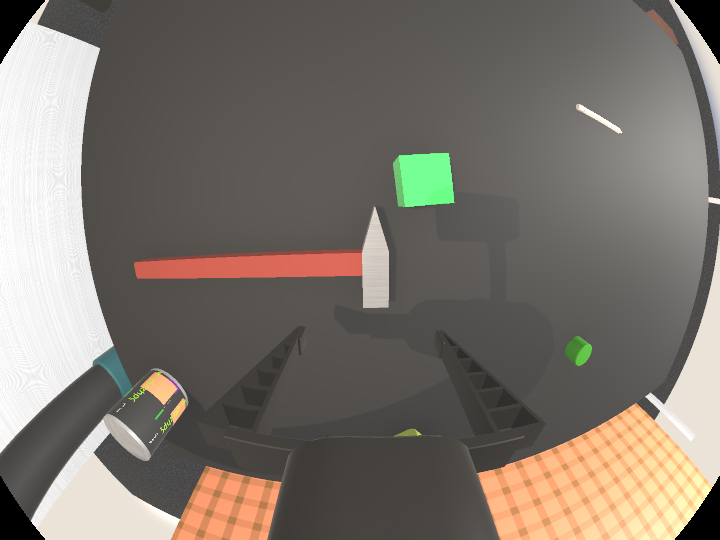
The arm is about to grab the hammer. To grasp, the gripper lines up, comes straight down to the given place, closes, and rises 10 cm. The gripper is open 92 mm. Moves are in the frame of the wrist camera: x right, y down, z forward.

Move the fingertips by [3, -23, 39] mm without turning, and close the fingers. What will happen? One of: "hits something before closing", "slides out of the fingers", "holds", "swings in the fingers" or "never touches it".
holds

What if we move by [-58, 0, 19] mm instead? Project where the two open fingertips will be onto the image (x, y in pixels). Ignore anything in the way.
[243, 325] and [353, 333]

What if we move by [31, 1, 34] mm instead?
[350, 326] and [456, 327]

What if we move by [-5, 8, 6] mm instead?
[302, 342] and [425, 346]

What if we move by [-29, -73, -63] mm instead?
[225, 214] and [415, 217]

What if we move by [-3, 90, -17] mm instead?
[305, 449] and [425, 451]

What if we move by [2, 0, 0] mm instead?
[309, 334] and [437, 338]

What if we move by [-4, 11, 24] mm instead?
[307, 340] and [421, 344]
